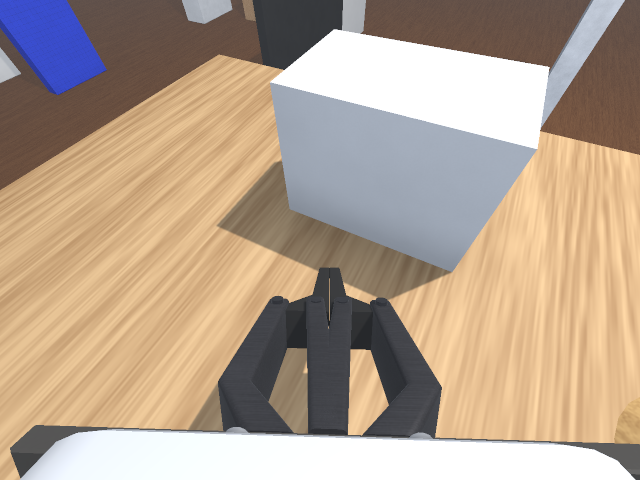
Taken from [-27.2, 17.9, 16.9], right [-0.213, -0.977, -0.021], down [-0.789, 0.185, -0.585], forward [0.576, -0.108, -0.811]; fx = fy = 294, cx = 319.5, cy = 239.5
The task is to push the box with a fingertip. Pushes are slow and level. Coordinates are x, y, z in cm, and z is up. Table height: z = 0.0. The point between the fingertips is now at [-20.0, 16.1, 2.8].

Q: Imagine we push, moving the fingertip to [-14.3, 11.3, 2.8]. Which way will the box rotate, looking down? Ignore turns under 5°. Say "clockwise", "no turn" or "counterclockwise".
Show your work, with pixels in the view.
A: The push goes from [329, 282] to [380, 193].
In the view, it goes mostly up.
The center of mass is at [393, 152]. Projected to the push's height, it's at [388, 175].
The push's line passes through the center of mass.
Pushing up, through the center of mass, slides it with almost no turn.
Answer: no turn
